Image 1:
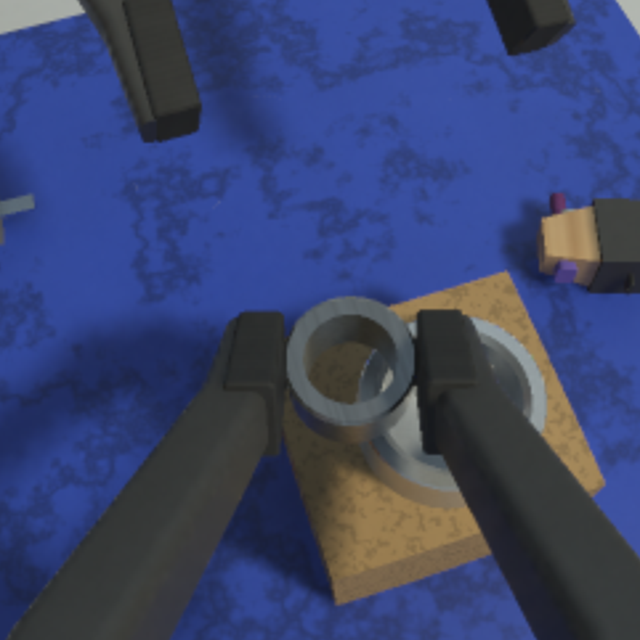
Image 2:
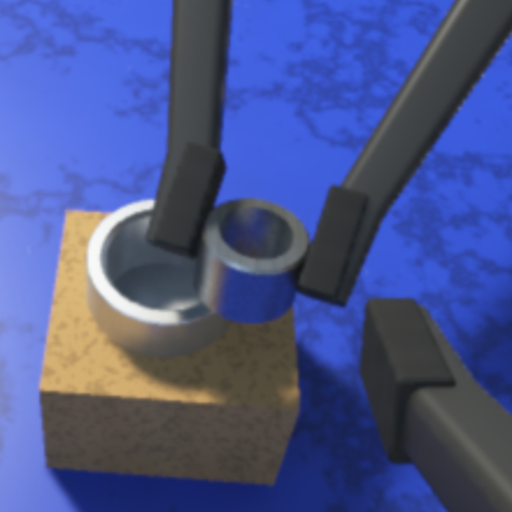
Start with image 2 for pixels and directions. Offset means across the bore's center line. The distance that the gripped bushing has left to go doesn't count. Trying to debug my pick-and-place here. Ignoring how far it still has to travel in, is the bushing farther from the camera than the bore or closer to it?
Closer

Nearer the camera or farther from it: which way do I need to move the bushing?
Farther from it.

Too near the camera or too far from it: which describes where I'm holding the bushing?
Too near the camera.

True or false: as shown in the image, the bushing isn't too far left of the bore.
True

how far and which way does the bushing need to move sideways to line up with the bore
19.0 mm left

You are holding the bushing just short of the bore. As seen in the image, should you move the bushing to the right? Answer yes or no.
No

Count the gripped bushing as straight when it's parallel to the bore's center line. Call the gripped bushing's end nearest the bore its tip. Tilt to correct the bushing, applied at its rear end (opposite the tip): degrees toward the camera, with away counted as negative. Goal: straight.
7°

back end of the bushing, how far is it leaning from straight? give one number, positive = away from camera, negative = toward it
+7°
